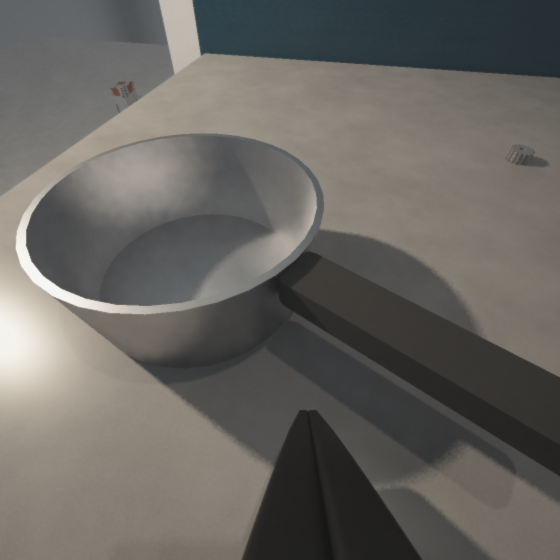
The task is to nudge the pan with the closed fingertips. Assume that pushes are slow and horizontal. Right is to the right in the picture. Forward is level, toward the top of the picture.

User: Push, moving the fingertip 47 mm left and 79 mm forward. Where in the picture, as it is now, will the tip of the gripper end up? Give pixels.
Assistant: (211, 267)

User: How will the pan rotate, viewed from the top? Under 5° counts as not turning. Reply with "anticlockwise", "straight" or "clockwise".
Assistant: straight

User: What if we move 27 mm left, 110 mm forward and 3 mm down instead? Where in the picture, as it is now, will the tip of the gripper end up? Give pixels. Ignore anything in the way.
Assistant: (252, 233)

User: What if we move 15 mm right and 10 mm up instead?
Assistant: (351, 412)

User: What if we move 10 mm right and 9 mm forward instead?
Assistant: (332, 397)

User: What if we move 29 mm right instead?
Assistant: (386, 421)

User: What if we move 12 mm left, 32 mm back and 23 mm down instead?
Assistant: (274, 534)
